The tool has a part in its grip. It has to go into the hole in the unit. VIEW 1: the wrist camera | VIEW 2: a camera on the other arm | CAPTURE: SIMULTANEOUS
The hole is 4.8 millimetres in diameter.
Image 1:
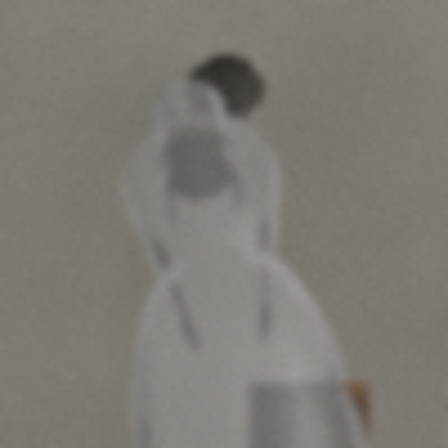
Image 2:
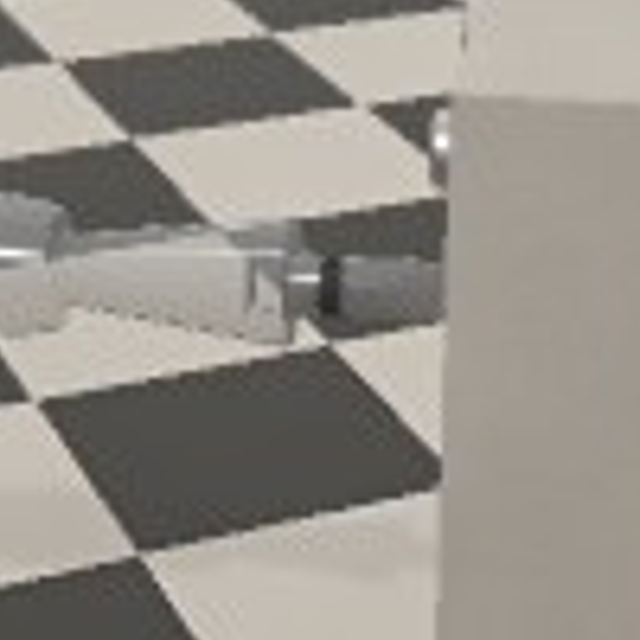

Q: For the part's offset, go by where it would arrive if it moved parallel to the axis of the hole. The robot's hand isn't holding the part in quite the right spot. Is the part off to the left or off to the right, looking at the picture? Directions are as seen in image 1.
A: It's off to the left.

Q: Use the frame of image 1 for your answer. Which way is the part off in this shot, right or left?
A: It's off to the left.

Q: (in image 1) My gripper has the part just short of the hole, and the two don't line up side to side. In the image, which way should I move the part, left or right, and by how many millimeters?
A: Right, 2 mm
